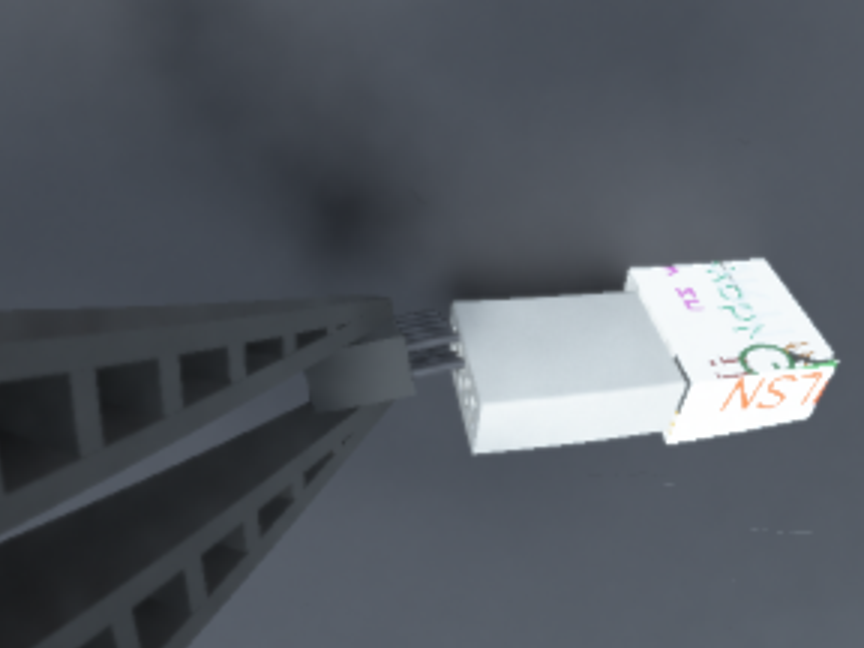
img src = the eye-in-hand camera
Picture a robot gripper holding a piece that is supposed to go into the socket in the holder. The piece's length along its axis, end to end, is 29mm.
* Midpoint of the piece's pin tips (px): (448, 336)
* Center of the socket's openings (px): (462, 375)
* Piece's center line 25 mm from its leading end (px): (321, 361)
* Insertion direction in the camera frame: [0.97, 0.00, 0.24]
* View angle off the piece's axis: 79 degrees
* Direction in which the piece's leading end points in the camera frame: [0.95, -0.15, 0.28]
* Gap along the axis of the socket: 4.5 mm
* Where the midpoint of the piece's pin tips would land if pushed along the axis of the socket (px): (471, 335)
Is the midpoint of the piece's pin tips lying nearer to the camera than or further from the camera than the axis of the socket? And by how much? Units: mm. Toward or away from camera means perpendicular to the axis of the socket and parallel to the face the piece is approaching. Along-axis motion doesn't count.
Hard to tell from this view: somewhere between 23.0 mm nearer and 10.0 mm nearer. A closer look or another angle would help.
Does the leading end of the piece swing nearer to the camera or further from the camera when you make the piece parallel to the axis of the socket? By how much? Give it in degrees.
0 degrees
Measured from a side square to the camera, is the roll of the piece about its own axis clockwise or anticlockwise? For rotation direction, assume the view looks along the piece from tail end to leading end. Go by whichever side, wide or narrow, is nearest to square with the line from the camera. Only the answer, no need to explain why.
Clockwise
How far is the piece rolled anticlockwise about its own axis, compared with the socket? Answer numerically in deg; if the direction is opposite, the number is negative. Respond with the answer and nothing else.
30
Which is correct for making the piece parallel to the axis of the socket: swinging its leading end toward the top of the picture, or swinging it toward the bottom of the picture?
Down
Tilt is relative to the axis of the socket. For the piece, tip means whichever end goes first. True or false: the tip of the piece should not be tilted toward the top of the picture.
True
